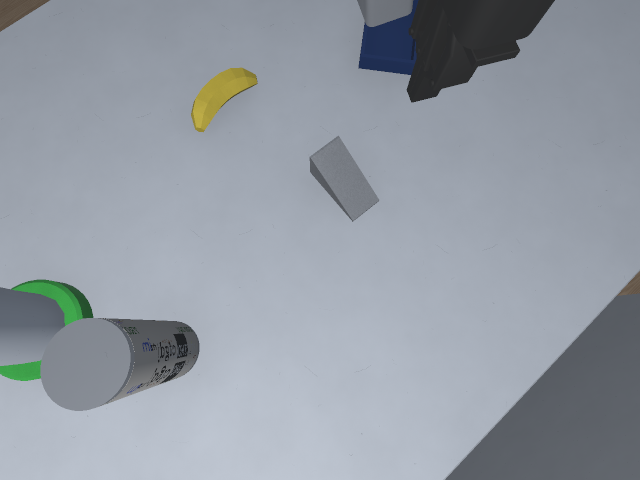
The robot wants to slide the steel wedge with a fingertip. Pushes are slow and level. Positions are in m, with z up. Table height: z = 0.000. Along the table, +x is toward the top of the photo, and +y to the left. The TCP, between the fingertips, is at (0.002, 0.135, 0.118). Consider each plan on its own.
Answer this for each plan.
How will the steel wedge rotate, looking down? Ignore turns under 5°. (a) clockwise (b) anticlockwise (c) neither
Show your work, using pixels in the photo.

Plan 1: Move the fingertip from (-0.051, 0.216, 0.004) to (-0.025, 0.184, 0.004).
Center of mass: (339, 174)
Path: (316, 205) to (346, 182)
Looking along the push, its line passes 0.009 m right of the center of mass.
Pushing on the right turns it counterclockwise.
Answer: b

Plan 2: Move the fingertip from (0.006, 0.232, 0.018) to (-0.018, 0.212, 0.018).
Center of mass: (339, 174)
Path: (300, 148) to (319, 170)
Looking along the push, its line passes 0.014 m right of the center of mass.
Pushing on the right turns it counterclockwise.
Answer: b
